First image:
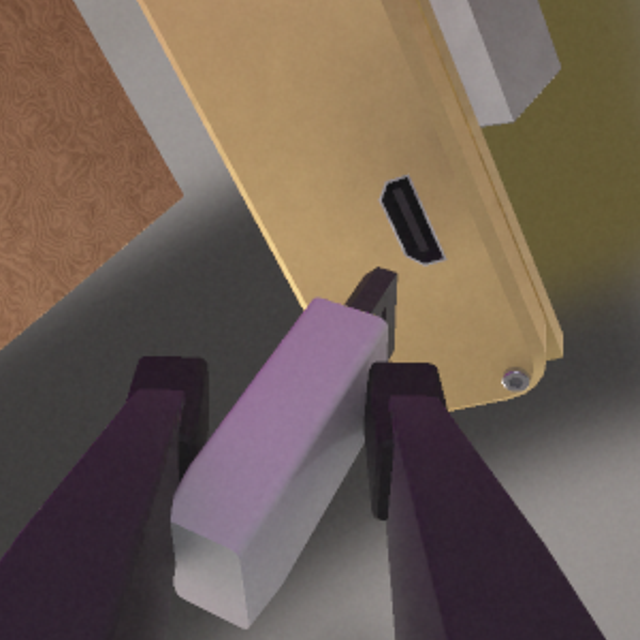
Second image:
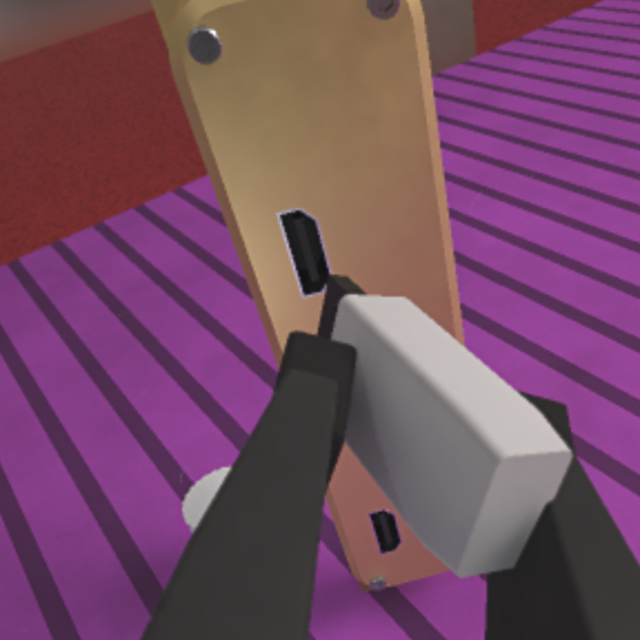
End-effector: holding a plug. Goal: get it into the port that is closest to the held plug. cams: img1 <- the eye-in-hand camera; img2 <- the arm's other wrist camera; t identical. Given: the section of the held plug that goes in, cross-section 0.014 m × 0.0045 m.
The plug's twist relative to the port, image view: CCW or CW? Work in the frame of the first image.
CW
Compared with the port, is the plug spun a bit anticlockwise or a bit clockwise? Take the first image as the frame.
clockwise
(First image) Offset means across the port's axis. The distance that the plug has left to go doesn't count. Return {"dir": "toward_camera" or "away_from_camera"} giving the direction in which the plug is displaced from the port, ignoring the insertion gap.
{"dir": "away_from_camera"}
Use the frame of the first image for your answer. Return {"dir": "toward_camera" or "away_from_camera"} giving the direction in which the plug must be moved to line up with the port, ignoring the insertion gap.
{"dir": "toward_camera"}
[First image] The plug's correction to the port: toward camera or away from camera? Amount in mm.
Toward camera, 0.7 mm.
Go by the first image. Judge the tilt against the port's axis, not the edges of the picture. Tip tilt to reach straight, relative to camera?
10° away from the camera.
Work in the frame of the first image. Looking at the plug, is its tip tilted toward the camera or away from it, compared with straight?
toward
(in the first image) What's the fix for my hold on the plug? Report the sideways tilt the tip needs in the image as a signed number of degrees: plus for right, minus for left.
-13°
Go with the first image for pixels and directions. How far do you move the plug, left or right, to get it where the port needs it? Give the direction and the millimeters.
1.0 mm right
